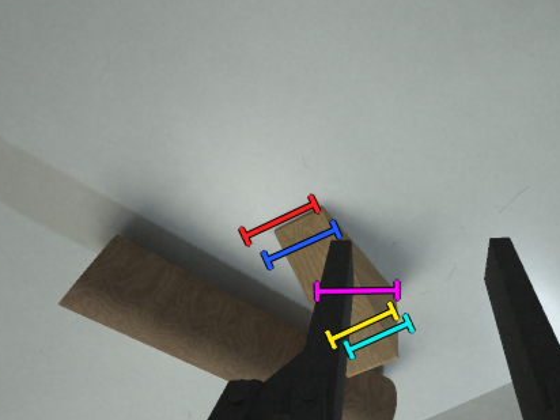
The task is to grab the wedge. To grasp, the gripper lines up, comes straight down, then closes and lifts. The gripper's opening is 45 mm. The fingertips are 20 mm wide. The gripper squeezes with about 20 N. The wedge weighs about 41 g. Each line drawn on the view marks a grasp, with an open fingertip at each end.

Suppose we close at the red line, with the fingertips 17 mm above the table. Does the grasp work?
No
